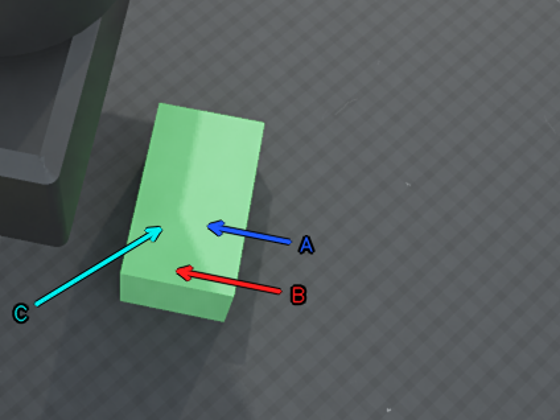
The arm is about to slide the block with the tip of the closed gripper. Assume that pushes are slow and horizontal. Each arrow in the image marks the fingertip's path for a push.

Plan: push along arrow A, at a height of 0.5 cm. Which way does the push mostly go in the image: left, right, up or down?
left

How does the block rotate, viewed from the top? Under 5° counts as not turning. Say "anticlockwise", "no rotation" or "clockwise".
no rotation
